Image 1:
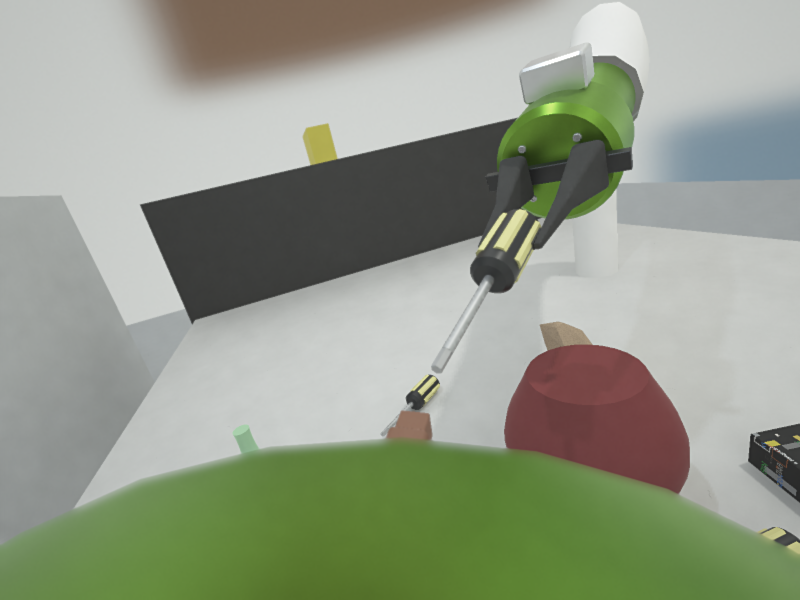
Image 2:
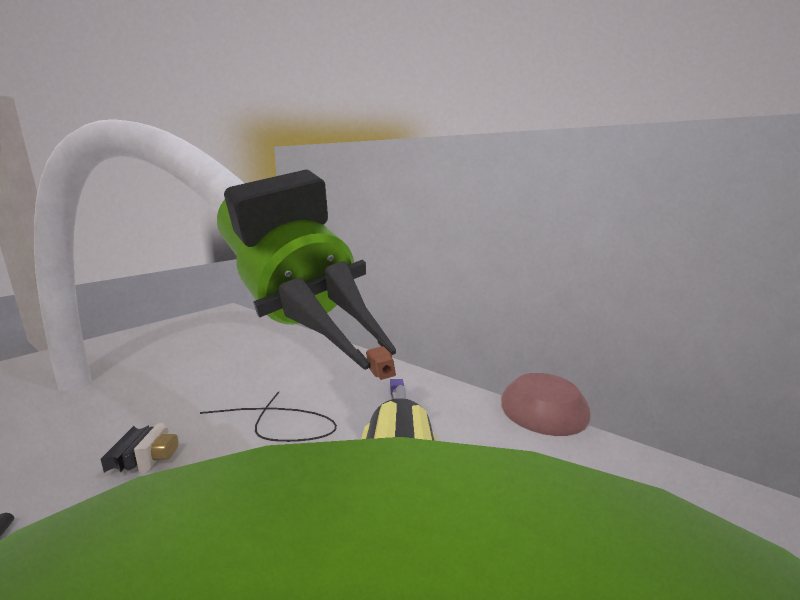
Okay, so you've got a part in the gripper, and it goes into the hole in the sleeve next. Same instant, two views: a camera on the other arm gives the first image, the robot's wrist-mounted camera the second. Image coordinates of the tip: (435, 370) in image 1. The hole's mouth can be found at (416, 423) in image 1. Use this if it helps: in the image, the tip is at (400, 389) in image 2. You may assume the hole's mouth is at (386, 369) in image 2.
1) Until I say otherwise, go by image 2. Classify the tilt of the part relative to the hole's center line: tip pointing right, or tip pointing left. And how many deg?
18.4 degrees right

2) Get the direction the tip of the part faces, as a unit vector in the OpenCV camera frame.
[0.01, -0.01, 1.00]

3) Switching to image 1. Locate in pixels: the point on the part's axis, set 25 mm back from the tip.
(461, 326)

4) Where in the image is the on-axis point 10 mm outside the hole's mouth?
(423, 402)

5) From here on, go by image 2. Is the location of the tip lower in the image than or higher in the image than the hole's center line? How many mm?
0.8 mm lower

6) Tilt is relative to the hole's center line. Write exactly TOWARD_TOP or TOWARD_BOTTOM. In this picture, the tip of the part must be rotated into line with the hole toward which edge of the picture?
TOWARD_TOP

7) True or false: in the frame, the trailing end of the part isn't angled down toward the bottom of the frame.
True

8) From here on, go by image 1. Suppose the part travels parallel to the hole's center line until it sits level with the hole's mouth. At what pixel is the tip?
(419, 425)

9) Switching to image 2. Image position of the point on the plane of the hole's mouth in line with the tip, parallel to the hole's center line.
(385, 371)

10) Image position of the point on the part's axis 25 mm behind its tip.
(400, 402)

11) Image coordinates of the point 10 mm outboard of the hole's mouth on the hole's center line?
(391, 375)
